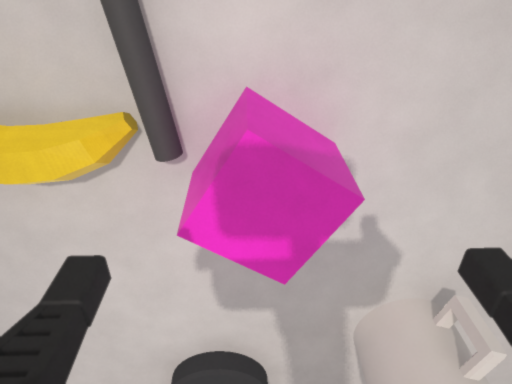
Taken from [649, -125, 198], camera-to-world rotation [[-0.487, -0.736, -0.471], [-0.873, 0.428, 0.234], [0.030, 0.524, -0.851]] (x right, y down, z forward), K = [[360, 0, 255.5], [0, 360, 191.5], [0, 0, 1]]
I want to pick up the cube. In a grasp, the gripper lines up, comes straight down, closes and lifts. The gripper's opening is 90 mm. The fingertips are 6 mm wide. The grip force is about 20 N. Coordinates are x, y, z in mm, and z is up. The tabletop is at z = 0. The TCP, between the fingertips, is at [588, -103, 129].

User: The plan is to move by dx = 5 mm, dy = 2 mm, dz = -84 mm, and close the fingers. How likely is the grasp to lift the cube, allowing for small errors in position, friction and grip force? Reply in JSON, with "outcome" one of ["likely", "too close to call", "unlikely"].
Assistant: {"outcome": "unlikely"}

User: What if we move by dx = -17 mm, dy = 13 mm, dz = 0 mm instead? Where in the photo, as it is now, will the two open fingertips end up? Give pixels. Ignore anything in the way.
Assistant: [113, 322] and [427, 315]

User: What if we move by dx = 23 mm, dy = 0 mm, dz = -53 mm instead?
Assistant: [112, 117] and [369, 115]

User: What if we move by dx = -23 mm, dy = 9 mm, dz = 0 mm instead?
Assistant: [140, 329] and [448, 321]
